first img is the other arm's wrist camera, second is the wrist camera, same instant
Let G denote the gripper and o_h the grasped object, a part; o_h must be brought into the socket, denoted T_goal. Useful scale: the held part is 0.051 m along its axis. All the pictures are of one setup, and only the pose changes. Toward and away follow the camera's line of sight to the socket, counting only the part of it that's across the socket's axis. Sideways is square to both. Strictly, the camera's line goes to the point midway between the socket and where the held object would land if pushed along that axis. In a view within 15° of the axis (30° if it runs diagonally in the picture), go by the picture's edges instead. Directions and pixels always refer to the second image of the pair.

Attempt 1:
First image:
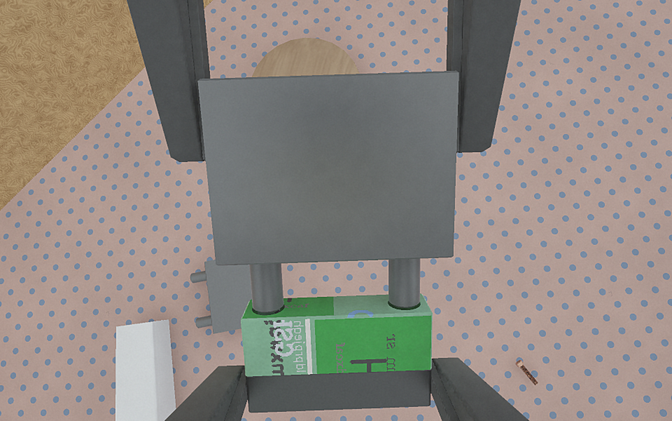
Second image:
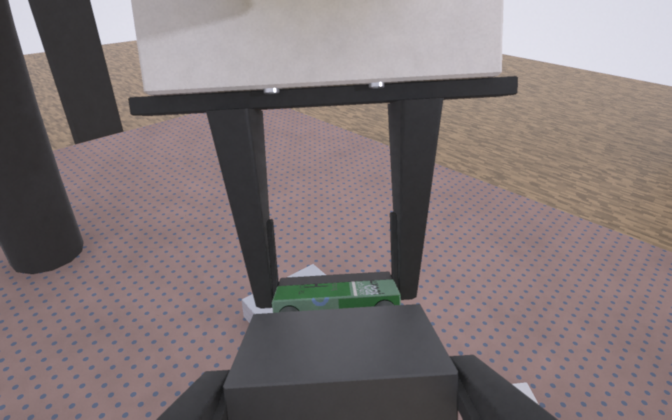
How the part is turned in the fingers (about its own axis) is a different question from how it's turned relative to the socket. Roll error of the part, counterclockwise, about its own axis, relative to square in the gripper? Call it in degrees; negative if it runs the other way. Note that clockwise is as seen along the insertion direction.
0

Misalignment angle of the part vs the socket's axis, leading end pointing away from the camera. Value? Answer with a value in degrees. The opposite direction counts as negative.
0

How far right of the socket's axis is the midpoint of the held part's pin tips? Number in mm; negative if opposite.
0.0

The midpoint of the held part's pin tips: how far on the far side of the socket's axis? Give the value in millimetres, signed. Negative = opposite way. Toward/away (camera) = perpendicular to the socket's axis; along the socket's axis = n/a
0.0

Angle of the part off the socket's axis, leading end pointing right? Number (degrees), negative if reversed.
0

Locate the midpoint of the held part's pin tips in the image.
(337, 313)

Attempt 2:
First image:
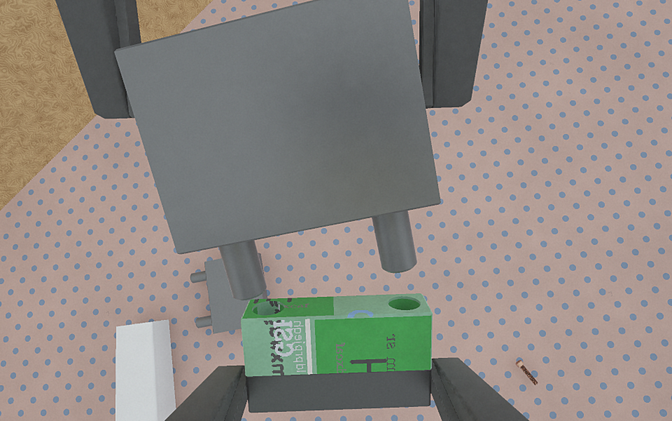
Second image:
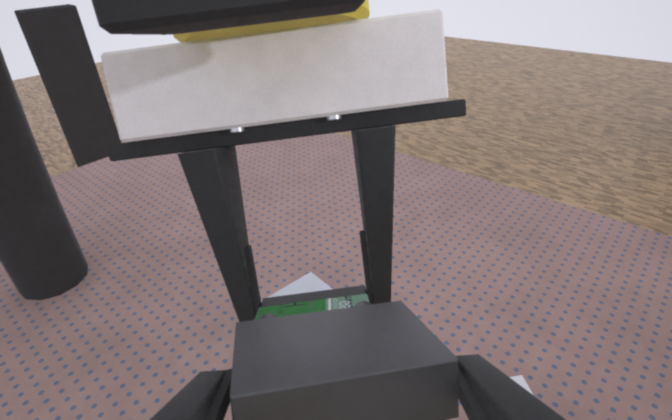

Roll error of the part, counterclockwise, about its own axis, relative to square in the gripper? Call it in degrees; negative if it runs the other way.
0

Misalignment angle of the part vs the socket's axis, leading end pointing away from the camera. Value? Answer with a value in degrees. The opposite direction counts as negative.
+2

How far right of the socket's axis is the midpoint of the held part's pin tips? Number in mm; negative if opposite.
+0.6

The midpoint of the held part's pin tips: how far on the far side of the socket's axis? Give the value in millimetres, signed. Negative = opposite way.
-9.7

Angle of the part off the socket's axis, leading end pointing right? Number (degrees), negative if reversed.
-10

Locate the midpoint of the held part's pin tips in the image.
(316, 316)

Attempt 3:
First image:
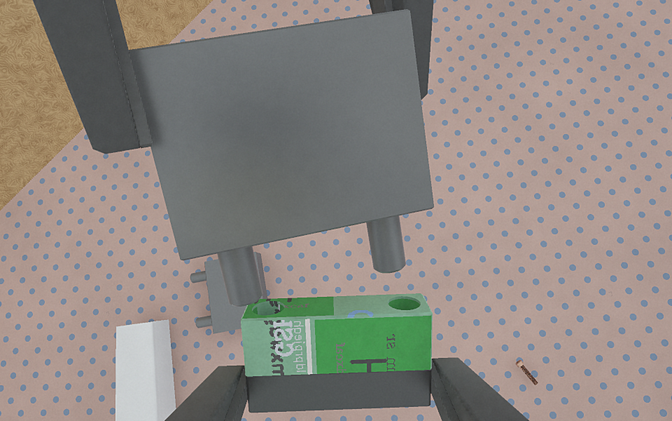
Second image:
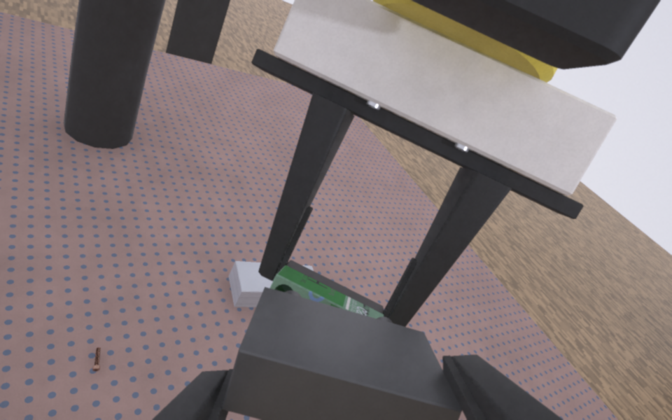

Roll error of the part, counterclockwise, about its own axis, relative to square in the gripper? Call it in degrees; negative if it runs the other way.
-20

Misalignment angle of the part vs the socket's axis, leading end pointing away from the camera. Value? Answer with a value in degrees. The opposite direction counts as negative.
-1

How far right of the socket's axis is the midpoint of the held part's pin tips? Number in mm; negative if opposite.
+4.3

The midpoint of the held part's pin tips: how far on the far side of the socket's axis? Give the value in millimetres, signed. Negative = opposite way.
-5.3

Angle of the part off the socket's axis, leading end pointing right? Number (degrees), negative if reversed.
-8

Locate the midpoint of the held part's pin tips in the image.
(337, 313)

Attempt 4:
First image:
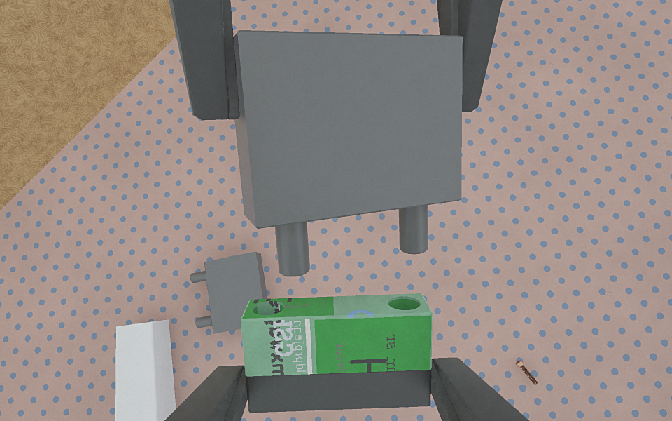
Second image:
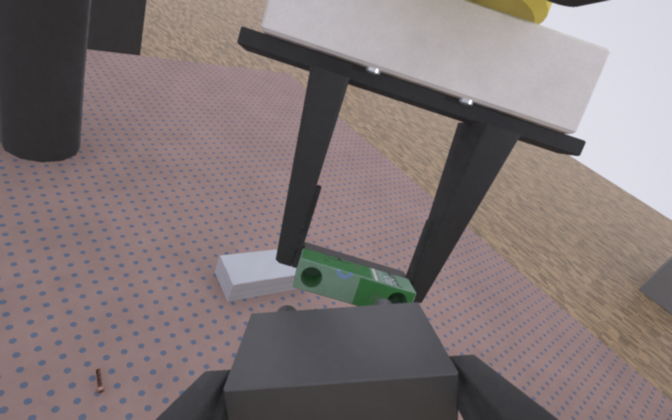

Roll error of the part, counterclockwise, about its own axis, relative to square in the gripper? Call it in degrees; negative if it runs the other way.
0

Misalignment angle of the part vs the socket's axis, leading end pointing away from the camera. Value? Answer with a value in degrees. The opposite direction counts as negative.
-1

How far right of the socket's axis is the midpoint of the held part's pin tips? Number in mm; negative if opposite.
-7.6

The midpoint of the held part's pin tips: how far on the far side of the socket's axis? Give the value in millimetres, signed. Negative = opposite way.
+3.4

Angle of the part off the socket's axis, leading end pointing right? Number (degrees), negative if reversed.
-1

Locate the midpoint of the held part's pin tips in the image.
(335, 311)

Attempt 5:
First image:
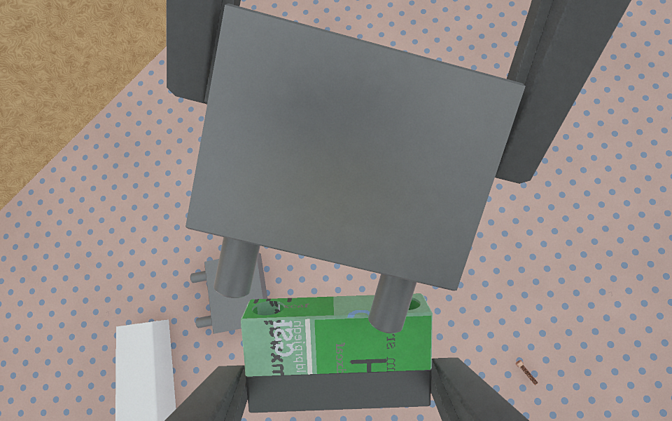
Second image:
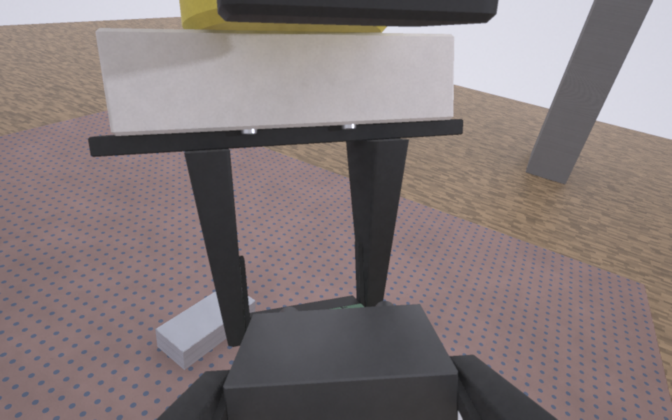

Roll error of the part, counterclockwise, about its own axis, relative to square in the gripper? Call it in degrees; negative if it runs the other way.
0

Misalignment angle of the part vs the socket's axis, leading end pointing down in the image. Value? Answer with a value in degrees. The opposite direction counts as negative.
-1

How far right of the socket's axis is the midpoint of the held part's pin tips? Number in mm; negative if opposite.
+4.9

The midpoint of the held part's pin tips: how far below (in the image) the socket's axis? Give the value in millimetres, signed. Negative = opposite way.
-12.8

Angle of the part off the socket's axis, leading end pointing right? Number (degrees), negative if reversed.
+16

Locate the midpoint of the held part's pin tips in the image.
(337, 313)

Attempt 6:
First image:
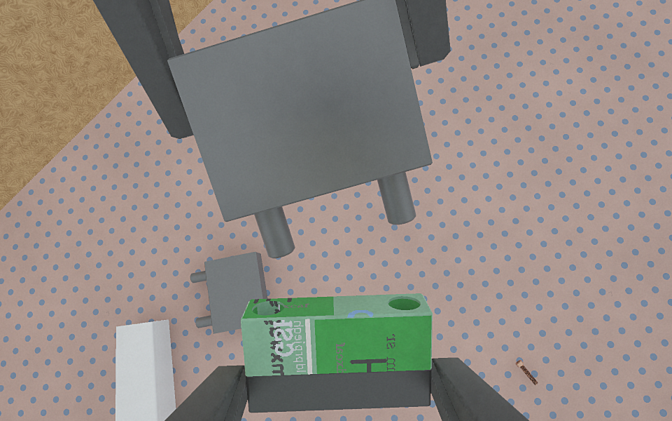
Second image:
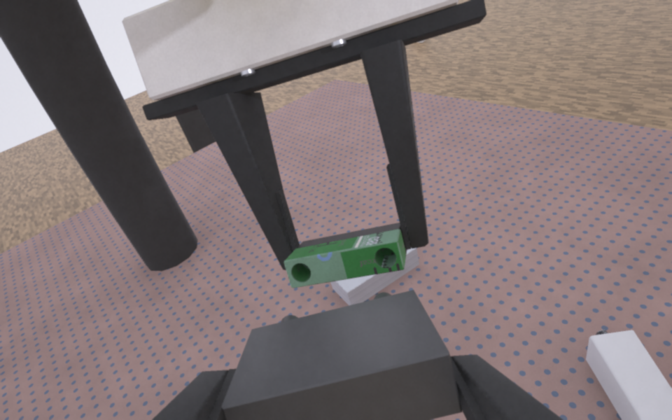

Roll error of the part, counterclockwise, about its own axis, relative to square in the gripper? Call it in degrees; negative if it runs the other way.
+11

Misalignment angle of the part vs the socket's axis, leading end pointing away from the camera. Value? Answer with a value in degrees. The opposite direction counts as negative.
+9

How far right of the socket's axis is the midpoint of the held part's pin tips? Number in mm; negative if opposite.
+5.7

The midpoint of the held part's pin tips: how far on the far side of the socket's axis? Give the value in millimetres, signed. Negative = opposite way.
+10.5

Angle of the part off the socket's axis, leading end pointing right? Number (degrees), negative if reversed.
-10

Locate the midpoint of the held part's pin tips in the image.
(337, 313)
